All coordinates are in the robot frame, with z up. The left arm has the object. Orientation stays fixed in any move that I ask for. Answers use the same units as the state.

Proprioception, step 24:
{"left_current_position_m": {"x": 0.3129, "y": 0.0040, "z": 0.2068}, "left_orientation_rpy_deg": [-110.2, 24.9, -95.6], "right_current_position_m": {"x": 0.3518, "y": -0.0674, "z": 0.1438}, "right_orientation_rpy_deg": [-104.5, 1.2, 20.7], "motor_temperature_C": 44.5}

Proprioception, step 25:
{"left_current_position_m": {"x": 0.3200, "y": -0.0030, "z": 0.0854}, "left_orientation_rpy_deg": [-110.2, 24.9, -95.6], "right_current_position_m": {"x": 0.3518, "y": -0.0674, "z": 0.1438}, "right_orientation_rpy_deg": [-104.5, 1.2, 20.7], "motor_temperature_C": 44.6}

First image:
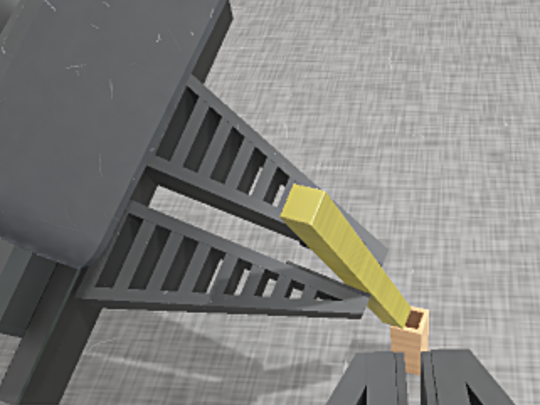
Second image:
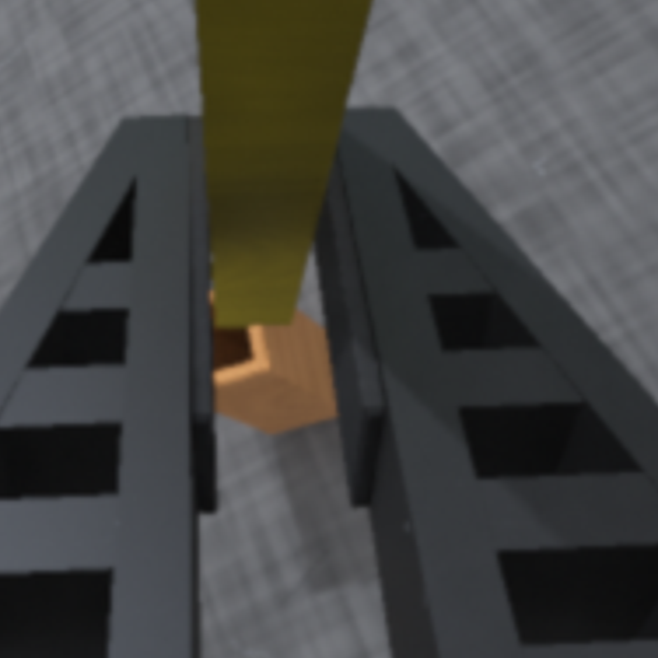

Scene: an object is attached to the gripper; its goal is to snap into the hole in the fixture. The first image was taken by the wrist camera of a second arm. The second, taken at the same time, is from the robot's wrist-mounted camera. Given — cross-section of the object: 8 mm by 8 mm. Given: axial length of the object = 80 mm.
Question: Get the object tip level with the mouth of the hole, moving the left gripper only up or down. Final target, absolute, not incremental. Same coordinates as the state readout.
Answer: {"x": 0.3200, "y": -0.0030, "z": 0.0718}
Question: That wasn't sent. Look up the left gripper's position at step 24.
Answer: {"x": 0.3129, "y": 0.0040, "z": 0.2068}
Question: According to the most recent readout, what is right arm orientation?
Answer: [-104.5, 1.2, 20.7]
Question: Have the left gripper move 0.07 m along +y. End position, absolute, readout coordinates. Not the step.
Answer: {"x": 0.3200, "y": 0.0670, "z": 0.0854}
